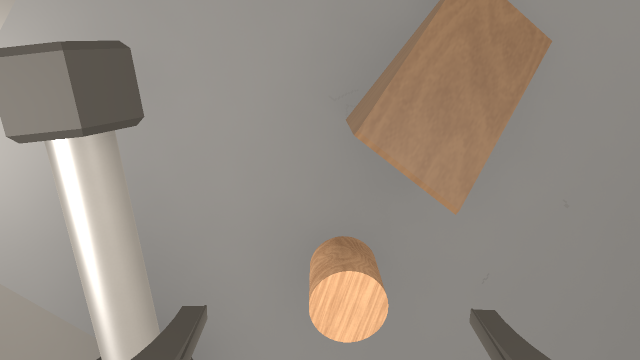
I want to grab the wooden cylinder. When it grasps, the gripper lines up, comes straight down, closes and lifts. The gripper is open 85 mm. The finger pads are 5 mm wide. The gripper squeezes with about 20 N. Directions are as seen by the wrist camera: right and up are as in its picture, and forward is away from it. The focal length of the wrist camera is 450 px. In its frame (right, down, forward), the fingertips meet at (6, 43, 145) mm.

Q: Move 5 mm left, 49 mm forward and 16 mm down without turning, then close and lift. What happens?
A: A finger catches its edge, and pushes it aside.

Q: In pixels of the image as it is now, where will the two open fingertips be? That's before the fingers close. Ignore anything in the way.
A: (225, 315) and (421, 318)

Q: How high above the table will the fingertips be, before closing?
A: 17 mm
